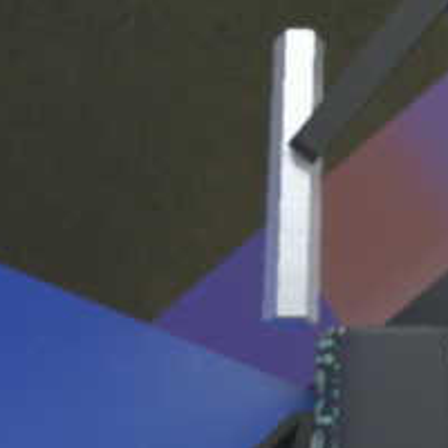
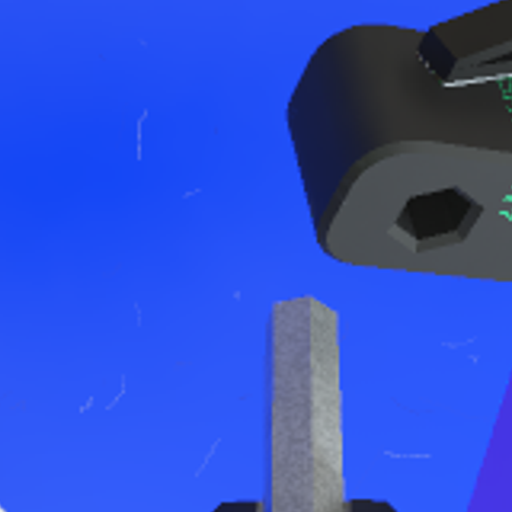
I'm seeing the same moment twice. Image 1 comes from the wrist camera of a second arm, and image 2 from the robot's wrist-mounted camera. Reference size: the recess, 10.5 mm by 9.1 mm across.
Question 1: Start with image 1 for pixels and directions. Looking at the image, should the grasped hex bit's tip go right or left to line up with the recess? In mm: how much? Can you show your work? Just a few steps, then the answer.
Leading end at (290, 325), recess at (390, 336)
Gap along the axis ≈ 2.8 mm
Pushed straight in, it lands at (290, 341)
Its miss has a component of 100.5 px left
Scale that way ≈ 5.77 px/mm
Offset = 100.5 / 5.77 = 17.4 mm
So: 17.4 mm right
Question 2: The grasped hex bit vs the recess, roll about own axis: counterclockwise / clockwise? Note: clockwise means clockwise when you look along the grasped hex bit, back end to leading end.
counterclockwise
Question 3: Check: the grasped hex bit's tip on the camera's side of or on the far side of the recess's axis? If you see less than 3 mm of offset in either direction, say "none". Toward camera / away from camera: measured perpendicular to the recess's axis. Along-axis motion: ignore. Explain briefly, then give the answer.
Image 1: leading end at (290, 325), recess at (390, 336)
Image 2: leading end at (300, 316), recess at (435, 220)
Let g be the gap along the axis, d the offset away from image 1's camera, and s the offset to the right in image 1
s ≈ -17.4 mm
In image 1 it looks 2.0 mm out along the axis: 1.0 g - 0.07 d = 2.0
In image 2 it looks -21.0 mm across the axis (right is positive): -0.83 d + 0.56 s = -21.0
Solving: g = 2.9 mm, d = 13.6 mm
So: far side
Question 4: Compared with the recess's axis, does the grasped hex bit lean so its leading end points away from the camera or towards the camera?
towards
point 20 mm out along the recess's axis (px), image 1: (390, 218)
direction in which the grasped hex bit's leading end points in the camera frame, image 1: [0.01, 0.89, -0.47]
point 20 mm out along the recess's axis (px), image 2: (477, 344)
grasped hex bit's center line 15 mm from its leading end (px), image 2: (302, 409)
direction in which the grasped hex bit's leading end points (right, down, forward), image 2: [-0.01, -0.64, 0.77]
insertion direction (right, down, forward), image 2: [-0.18, -0.67, 0.72]
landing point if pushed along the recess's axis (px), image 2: (297, 299)
